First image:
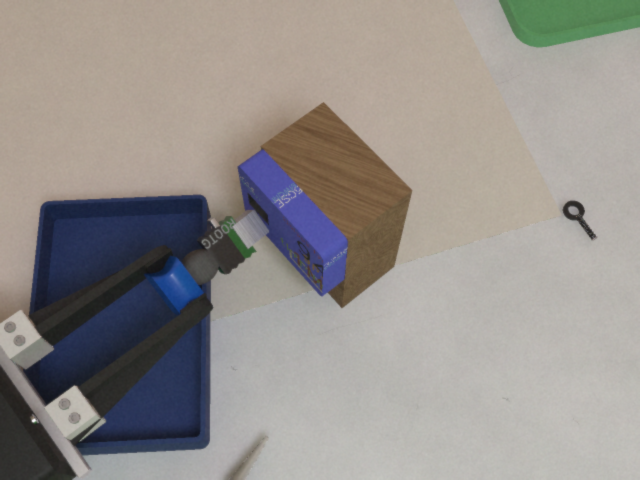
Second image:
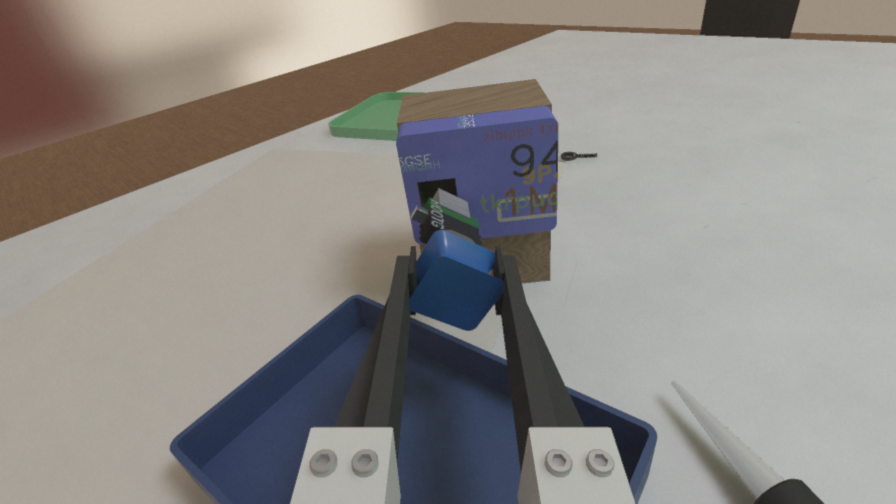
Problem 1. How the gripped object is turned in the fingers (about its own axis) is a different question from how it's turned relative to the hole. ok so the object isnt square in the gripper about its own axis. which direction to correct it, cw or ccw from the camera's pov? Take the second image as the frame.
ccw

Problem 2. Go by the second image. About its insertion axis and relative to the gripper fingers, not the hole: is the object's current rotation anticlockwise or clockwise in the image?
clockwise

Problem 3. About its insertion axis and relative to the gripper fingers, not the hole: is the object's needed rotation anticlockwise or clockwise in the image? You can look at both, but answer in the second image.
anticlockwise

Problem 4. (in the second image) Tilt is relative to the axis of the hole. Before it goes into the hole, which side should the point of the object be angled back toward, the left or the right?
It should be angled back toward the right.

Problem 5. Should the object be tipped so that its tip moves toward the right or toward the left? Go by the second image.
Its tip should move toward the right.

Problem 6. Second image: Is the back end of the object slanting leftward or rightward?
It slants rightward.

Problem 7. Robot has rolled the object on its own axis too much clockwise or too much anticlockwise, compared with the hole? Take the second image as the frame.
clockwise

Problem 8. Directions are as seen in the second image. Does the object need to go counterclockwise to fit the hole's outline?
Yes

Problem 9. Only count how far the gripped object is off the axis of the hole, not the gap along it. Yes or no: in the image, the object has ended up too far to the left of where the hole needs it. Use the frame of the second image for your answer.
No

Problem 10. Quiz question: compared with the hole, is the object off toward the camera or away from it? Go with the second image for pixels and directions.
Away from it

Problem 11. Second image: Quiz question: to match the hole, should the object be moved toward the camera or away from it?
Toward it

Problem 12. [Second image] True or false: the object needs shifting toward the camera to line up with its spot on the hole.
True
